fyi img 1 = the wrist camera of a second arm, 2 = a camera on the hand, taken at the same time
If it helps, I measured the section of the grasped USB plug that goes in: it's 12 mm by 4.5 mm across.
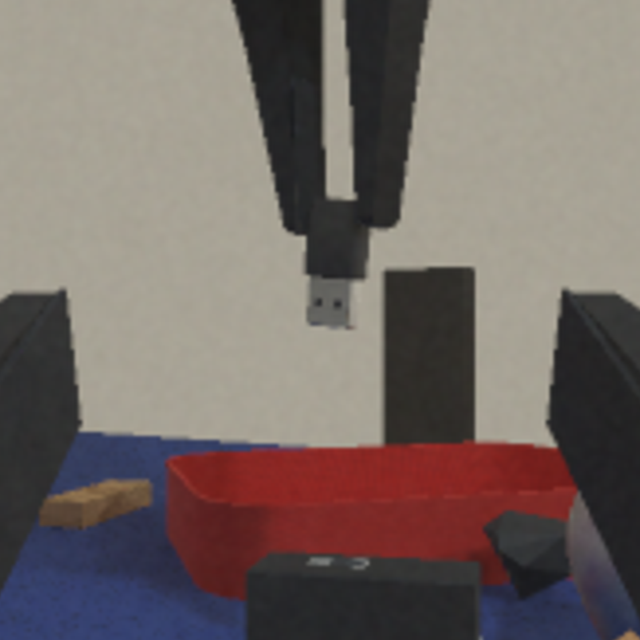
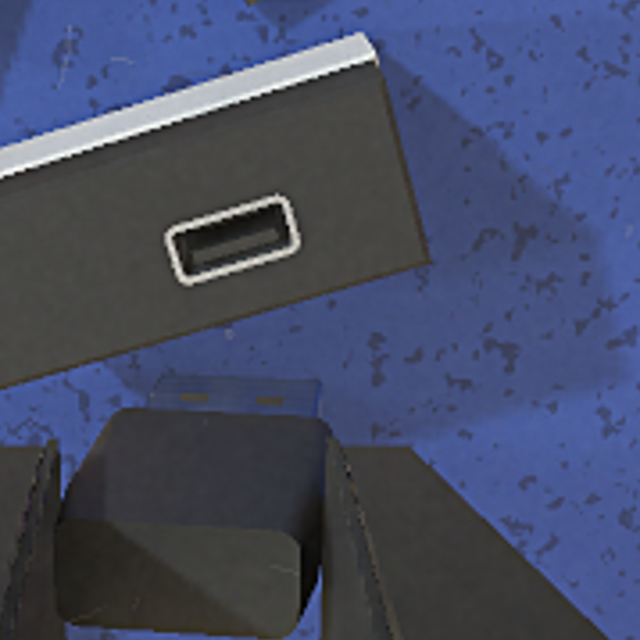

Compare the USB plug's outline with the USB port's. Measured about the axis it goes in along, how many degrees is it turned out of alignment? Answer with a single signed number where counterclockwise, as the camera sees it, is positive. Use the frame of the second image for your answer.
-18 degrees
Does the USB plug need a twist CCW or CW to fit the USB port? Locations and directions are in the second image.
It needs an 18° twist CCW.
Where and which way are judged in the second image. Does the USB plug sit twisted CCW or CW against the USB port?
It sits twisted 18° CW.
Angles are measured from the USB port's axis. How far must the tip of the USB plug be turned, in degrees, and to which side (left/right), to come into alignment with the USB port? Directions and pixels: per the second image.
6 degrees, left
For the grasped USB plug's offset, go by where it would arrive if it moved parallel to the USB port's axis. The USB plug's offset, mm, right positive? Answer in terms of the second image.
1.8 mm
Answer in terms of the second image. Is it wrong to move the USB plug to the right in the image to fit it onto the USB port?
Yes
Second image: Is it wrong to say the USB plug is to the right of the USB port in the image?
No
